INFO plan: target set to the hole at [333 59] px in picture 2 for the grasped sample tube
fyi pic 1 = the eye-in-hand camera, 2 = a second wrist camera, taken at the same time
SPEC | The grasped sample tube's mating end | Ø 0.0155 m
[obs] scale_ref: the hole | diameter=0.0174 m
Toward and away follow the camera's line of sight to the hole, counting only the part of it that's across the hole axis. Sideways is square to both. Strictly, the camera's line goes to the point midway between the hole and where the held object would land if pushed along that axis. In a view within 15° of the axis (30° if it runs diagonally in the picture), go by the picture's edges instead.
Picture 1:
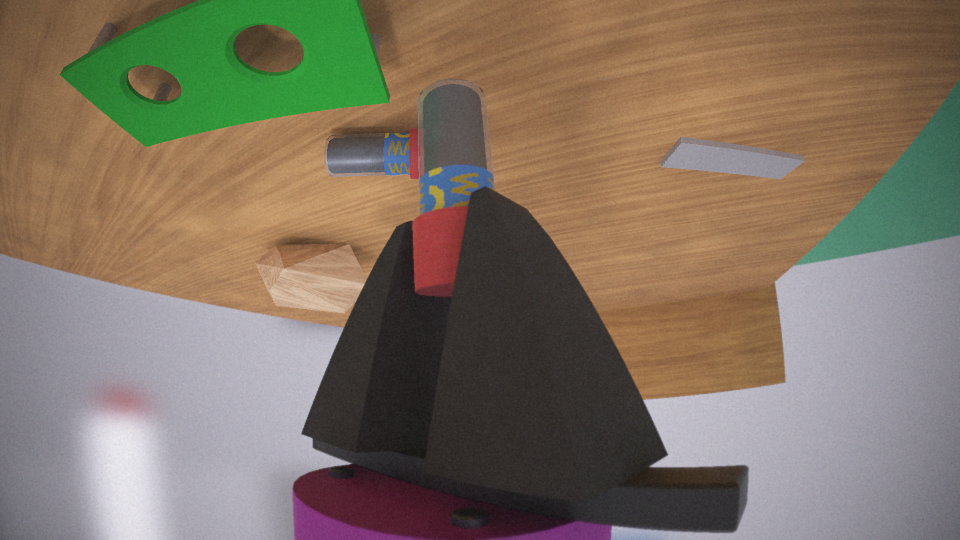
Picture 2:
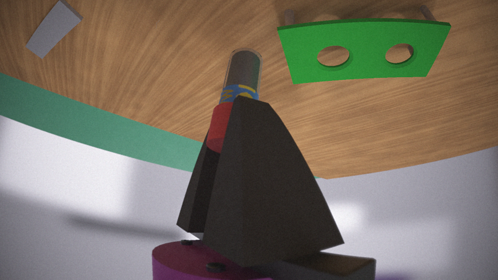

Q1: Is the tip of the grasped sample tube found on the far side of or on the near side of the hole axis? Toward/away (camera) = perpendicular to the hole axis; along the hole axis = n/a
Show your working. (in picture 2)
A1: Picture 2: tip at [246, 58], hole at [333, 59]
Picture 1: tip at [451, 96], hole at [266, 55]
Let g be the gap along the axis, d the offset away from picture 2's camera, and s the offset to the right in picture 2
s ≈ -42.5 mm
In picture 2 it looks -9.3 mm out along the axis: 0.76 g + 0.63 d + 0.16 s = -9.3
In picture 1 it looks -4.6 mm out along the axis: 0.75 g - 0.56 d + 0.36 s = -4.6
Solving: g = 5.9 mm, d = -11.1 mm
=> near side
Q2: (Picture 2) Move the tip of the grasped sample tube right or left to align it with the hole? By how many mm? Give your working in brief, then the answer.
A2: Tip at [246, 58], hole at [333, 59]
Gap along the axis ≈ 6.0 mm
Pushed straight in, it lands at [247, 49]
Its miss has a component of 86.7 px left
Scale that way ≈ 2.04 px/mm
Offset = 86.7 / 2.04 = 42.5 mm
=> right, 42.5 mm
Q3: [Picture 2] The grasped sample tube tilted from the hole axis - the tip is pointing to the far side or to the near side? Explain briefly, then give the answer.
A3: Tip at [246, 58]
20 mm back along its center line: [240, 92]
If it were straight, that would be at [243, 94]
The difference has a component of 1.7 px to the near side
At about 1.41 px/mm, that's 1.7 / 1.41 = 1.2 mm
Its back end leans asin(1.2 / 20) = 3° that way, so its tip points to the far side
=> far side
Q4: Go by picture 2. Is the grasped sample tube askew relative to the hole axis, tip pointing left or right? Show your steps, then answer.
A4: Tip at [246, 58]
20 mm back along its center line: [240, 92]
If it were straight, that would be at [243, 94]
The difference has a component of 2.4 px left
At about 2.34 px/mm, that's 2.4 / 2.34 = 1.0 mm
Its back end leans asin(1.0 / 20) = 3° that way, so its tip points right
=> right
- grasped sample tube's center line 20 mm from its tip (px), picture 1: [455, 174]
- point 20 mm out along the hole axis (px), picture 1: [244, 126]
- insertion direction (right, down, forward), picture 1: [-0.03, -0.97, 0.25]
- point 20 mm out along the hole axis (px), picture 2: [340, 91]
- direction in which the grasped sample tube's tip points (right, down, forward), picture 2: [0.12, -0.92, 0.37]
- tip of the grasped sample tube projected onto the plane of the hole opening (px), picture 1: [451, 77]
